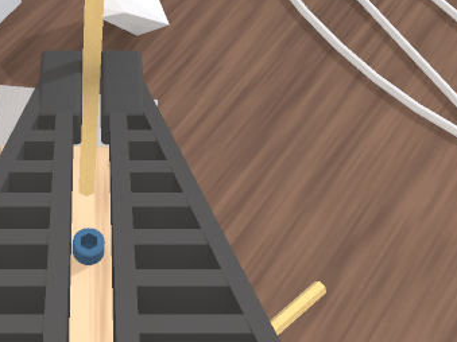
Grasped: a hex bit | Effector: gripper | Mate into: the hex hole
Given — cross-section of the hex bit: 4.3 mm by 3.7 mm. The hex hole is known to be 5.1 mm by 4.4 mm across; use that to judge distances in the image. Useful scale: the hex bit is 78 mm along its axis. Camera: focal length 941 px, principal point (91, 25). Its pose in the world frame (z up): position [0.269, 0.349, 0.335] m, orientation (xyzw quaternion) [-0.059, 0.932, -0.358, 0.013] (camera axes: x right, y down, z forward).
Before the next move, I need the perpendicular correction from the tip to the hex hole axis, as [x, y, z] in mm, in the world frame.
[-1.0, -0.9, 0.0]
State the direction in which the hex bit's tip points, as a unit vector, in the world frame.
[0.01, 0.03, -1.00]
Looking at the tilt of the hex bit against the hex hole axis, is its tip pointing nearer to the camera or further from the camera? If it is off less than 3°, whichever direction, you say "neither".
neither
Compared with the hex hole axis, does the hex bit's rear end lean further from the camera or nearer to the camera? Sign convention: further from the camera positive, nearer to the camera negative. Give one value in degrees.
1
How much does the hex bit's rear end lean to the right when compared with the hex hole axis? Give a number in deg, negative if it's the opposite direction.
0
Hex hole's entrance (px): (88, 241)
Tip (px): (86, 189)
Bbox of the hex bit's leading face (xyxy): [78, 183, 93, 196]
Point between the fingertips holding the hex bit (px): (91, 65)
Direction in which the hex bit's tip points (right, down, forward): [-0.03, 0.69, 0.73]
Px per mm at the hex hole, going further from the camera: 3.3
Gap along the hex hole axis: 26.8 mm
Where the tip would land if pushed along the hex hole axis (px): (84, 243)
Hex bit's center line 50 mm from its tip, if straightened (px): (90, 60)
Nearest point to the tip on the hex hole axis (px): (90, 187)
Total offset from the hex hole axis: 1.3 mm
